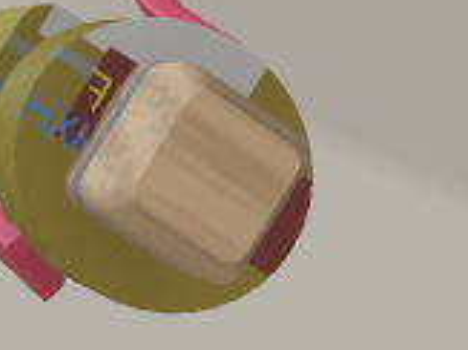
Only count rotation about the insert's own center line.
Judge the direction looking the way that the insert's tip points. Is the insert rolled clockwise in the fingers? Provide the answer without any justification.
Yes
